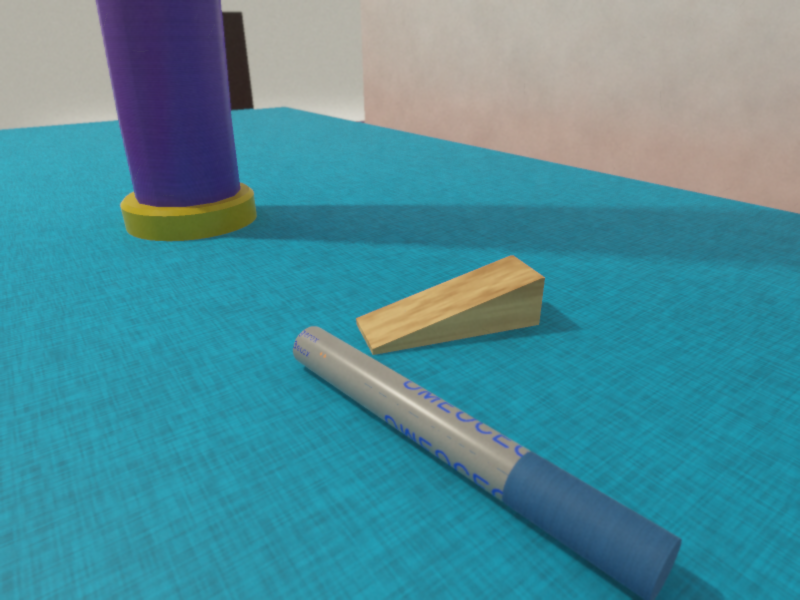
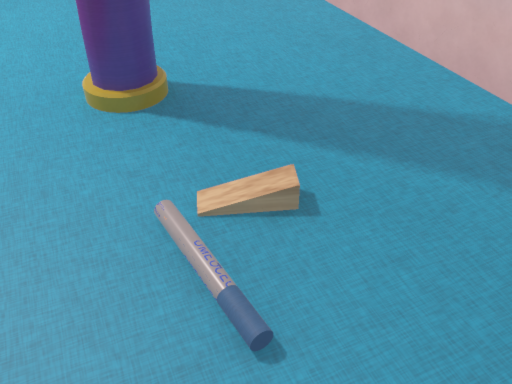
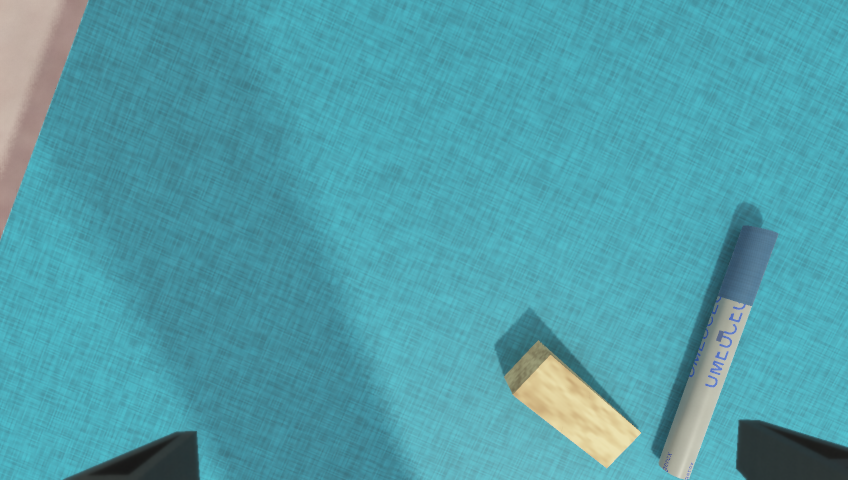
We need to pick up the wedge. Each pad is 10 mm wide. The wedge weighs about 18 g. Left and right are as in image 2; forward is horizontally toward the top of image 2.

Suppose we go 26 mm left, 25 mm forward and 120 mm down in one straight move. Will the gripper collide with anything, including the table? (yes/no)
no
